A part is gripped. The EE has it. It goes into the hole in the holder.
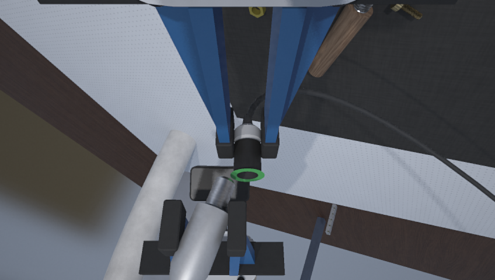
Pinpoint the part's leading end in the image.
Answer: [226, 179]
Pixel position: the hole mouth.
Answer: [247, 175]
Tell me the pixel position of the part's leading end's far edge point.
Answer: [227, 181]
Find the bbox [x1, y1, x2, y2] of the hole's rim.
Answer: [236, 171, 258, 179]
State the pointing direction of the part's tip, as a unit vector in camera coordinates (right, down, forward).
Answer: [0.34, -0.83, 0.43]
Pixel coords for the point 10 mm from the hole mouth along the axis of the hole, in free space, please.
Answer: [247, 197]
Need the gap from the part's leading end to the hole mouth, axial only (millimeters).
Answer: 4
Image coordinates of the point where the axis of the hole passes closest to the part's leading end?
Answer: [247, 183]
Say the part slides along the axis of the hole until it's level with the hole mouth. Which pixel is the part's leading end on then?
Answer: [227, 171]
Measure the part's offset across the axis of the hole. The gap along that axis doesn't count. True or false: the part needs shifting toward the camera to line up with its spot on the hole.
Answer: False
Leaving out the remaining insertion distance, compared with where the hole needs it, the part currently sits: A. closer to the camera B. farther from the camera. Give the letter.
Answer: A
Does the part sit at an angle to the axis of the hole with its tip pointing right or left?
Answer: Right
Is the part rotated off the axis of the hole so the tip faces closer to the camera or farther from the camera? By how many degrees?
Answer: 1.6° closer
